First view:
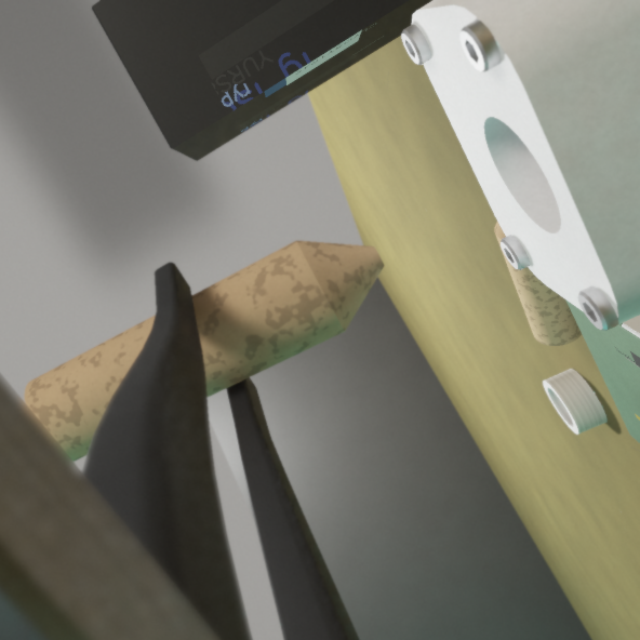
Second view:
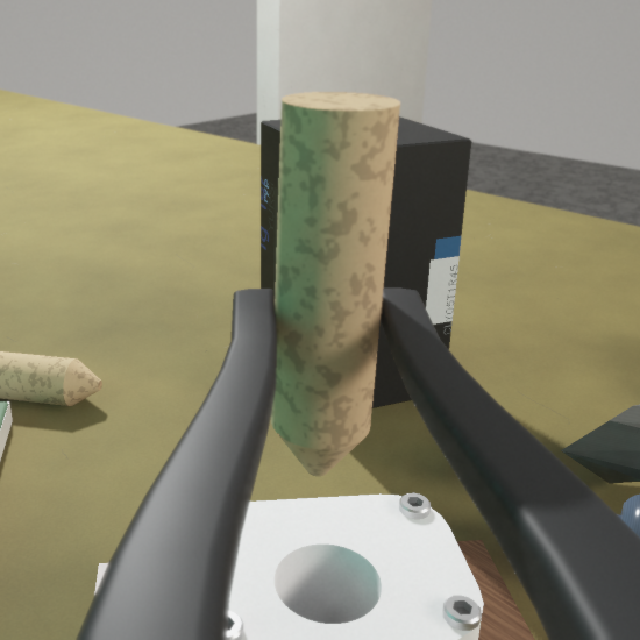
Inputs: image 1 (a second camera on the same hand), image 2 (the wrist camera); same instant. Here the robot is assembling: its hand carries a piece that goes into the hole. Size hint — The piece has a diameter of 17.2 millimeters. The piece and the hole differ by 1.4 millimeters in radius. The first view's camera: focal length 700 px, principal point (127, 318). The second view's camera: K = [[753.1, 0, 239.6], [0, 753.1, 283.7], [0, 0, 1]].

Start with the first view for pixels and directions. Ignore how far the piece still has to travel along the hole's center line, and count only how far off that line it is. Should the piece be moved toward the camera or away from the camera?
toward the camera
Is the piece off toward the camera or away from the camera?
away from the camera
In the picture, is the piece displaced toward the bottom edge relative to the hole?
Yes
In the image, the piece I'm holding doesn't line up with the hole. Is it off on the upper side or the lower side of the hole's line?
lower
